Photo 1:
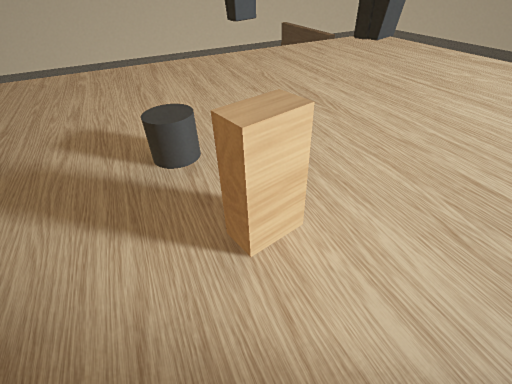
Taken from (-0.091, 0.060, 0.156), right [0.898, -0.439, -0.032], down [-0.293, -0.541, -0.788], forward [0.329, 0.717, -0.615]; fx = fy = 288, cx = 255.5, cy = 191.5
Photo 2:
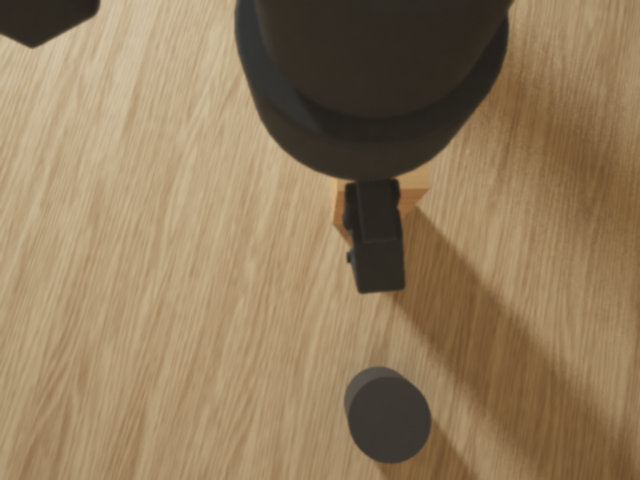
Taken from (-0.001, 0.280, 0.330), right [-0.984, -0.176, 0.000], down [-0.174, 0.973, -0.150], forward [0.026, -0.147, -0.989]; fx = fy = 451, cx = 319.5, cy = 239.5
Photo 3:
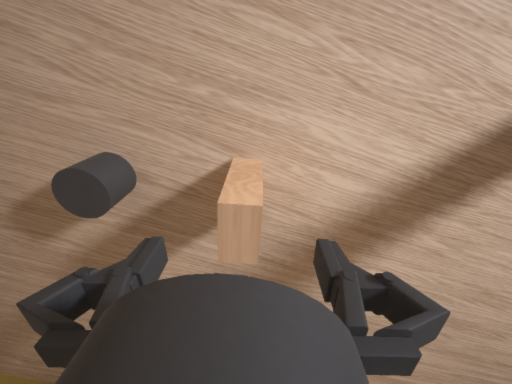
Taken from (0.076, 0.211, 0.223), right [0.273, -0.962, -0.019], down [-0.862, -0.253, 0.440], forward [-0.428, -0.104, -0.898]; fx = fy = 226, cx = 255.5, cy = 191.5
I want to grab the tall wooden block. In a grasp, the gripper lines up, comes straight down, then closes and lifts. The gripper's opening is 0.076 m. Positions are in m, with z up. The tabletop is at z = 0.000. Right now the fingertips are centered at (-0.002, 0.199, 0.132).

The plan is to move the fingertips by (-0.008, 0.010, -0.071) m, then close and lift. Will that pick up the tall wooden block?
Yes

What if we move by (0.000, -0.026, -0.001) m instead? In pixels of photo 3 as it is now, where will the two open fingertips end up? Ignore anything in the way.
(215, 258) and (360, 261)

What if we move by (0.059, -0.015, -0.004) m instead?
(219, 147) and (399, 148)

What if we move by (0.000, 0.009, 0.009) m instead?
(139, 257) and (300, 260)

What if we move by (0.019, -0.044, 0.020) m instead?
(258, 270) and (441, 273)

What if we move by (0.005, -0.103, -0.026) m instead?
(339, 252) and (457, 254)

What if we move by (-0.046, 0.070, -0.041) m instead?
(85, 237) and (188, 238)

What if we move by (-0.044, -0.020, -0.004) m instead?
(193, 306) and (316, 308)

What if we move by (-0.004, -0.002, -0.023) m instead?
(183, 229) and (306, 231)
